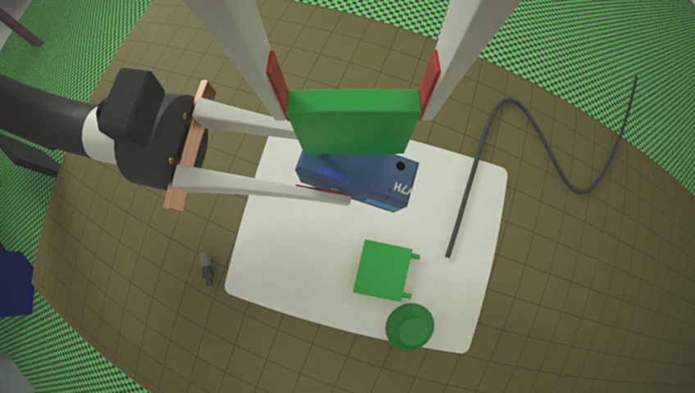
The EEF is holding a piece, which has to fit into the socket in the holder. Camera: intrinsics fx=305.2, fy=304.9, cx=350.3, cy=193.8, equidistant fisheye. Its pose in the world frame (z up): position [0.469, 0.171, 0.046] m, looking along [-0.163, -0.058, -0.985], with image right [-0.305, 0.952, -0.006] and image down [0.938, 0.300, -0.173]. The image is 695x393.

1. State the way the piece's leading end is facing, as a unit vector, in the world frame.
[0.05, 0.02, -1.00]
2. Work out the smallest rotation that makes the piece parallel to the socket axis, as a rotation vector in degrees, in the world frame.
[-6, 3, 0]
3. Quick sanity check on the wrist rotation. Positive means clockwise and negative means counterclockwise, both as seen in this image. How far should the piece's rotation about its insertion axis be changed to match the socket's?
18°
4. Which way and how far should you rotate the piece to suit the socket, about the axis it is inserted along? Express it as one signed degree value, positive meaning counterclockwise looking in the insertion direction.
-18°
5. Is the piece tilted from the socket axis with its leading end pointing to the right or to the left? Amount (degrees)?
6 degrees right
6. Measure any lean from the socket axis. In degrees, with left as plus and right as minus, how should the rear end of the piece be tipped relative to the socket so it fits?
-6°
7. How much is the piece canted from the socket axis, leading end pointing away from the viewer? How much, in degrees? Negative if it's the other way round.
-2
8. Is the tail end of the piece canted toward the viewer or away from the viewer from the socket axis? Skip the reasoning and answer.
away
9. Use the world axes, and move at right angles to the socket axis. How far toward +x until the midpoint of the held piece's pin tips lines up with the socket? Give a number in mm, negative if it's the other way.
-1.3
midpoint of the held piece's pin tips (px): (354, 151)
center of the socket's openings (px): (367, 154)
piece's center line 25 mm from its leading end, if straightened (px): (358, 136)
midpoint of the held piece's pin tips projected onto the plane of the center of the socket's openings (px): (353, 152)
